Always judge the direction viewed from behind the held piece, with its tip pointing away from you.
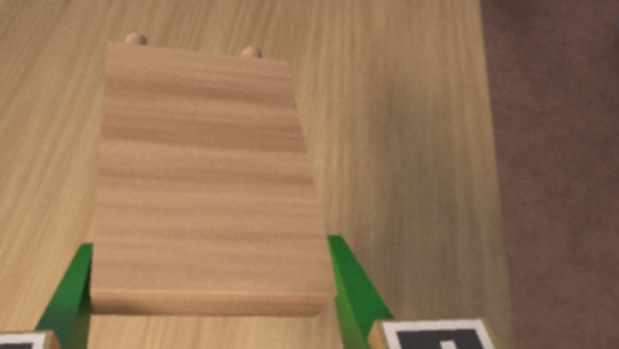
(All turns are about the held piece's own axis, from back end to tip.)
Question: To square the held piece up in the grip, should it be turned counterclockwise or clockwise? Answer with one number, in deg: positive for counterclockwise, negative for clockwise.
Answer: +12
